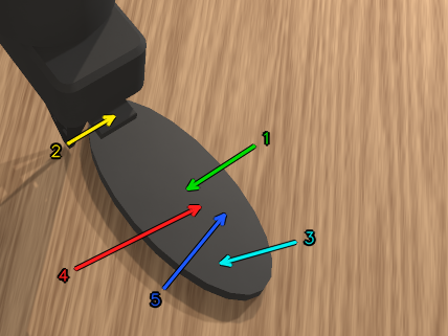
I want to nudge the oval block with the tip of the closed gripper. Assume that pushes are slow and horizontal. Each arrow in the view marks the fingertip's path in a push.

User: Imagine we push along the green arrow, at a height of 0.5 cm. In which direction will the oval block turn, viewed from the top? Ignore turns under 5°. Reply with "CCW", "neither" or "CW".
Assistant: neither
